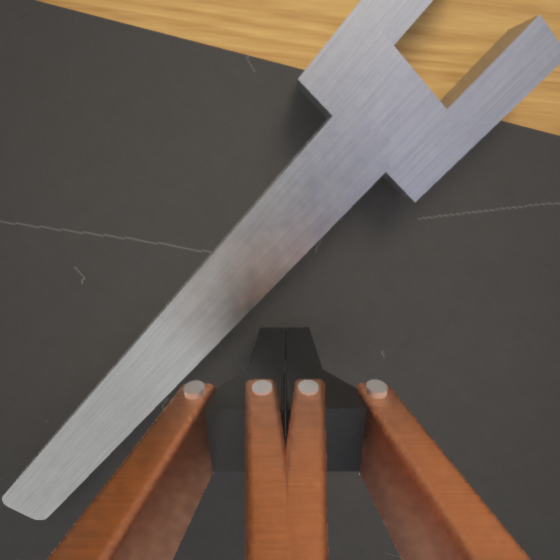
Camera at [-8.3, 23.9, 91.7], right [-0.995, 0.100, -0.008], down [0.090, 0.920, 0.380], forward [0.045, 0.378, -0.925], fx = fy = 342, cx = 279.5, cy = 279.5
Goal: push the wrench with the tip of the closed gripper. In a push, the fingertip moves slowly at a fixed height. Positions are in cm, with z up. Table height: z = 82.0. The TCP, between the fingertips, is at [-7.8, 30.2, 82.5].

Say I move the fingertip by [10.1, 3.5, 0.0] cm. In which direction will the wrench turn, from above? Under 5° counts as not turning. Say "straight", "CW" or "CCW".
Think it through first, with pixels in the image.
The push goes from [284, 353] to [22, 453].
In the image, it goes mostly left.
The center of mass is at [214, 298].
The push's line passes below the center of mass.
Pushing left, below the center of mass, turns it clockwise.
Answer: CW

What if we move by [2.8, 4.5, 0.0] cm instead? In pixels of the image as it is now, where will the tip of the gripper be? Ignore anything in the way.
[221, 460]

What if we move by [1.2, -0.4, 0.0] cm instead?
[245, 344]
